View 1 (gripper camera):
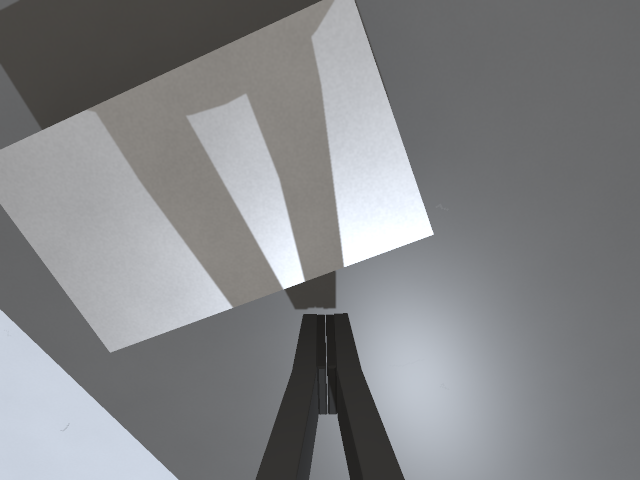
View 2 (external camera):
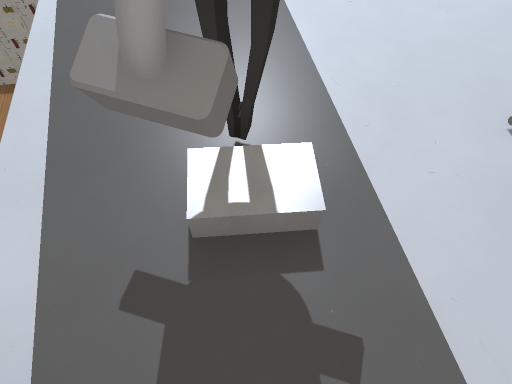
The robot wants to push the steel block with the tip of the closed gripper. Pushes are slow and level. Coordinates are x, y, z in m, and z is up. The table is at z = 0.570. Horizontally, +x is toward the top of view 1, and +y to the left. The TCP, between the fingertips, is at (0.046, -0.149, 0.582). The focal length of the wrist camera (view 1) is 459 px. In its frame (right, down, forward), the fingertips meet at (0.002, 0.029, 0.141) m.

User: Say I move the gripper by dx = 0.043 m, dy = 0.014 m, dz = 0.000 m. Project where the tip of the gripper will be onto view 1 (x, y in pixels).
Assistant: (272, 201)

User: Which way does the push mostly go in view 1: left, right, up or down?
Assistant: up

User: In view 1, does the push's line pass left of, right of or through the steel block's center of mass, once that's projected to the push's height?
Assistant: Right of it

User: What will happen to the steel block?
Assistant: It slides, and turns counterclockwise by about 10° (seen from above).

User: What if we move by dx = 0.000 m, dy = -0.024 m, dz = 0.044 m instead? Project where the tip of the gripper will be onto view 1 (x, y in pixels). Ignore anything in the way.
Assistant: (436, 456)

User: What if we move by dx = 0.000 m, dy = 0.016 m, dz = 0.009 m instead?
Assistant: (269, 354)
